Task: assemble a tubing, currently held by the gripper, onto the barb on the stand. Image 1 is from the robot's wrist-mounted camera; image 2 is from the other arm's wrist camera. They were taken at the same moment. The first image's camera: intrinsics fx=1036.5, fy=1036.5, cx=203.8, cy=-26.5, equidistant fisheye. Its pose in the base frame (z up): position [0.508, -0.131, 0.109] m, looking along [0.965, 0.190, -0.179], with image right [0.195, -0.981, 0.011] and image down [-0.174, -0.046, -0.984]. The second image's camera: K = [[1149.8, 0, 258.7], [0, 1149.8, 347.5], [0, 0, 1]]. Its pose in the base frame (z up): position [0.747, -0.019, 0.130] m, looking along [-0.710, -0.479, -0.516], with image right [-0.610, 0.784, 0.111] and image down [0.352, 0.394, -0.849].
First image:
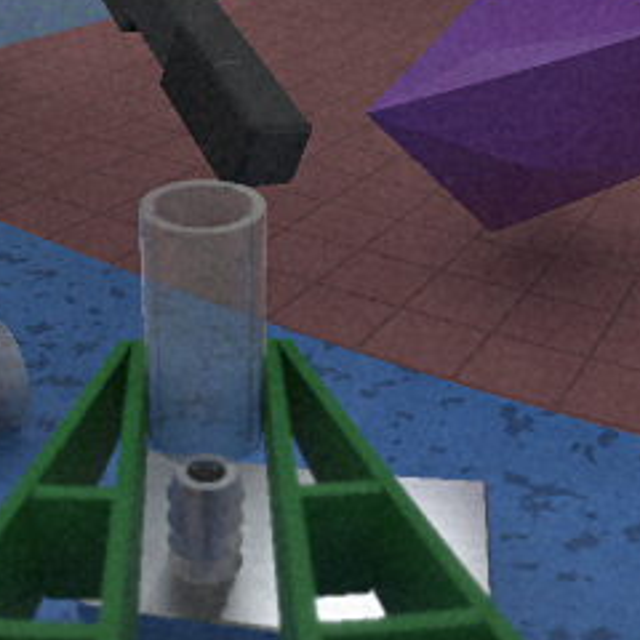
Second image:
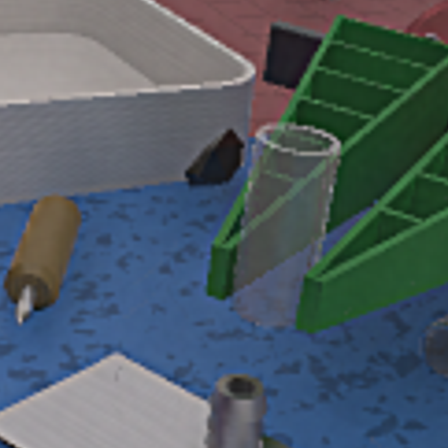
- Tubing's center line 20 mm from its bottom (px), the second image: (288, 199)
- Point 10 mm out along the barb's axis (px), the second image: (246, 335)
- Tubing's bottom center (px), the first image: (205, 434)
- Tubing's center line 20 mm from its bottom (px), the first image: (203, 289)
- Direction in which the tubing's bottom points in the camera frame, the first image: [0.01, 0.98, 0.21]
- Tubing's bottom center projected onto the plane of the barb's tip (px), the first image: (204, 507)
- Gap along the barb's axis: 11.5 mm
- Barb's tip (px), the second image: (240, 386)
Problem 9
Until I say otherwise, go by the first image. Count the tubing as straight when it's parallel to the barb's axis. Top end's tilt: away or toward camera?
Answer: toward
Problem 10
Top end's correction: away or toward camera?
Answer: away
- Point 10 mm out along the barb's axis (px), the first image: (207, 408)
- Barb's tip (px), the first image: (206, 471)
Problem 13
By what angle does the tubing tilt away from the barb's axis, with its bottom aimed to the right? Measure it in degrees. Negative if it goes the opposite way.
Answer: 1
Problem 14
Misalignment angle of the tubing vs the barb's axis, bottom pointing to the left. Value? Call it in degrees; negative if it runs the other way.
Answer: -1
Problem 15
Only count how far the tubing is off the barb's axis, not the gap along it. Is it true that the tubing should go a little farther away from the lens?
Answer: Yes
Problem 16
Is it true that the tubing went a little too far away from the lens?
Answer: No
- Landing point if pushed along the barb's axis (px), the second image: (261, 367)
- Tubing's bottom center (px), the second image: (269, 309)
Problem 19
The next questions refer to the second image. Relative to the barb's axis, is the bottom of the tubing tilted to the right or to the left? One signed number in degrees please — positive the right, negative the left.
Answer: -2
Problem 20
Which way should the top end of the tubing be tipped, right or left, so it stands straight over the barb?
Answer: It should be tipped left.
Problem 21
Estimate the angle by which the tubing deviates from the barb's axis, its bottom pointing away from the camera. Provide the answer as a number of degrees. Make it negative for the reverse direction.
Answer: -1
